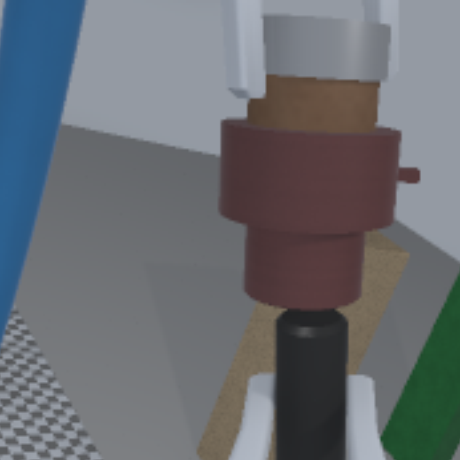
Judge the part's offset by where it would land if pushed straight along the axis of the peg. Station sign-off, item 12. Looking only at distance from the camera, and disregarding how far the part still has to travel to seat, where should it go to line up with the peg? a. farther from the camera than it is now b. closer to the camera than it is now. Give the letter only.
b
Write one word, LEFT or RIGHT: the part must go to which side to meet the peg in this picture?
RIGHT
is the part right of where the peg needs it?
no
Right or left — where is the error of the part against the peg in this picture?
Left
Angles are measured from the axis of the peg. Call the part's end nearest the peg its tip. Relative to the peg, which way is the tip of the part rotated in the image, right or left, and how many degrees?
Left, 3 degrees
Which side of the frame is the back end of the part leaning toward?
Right
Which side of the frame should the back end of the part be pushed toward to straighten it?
Left
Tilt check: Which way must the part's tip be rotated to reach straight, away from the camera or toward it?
The tip must be rotated 2° away from the camera.
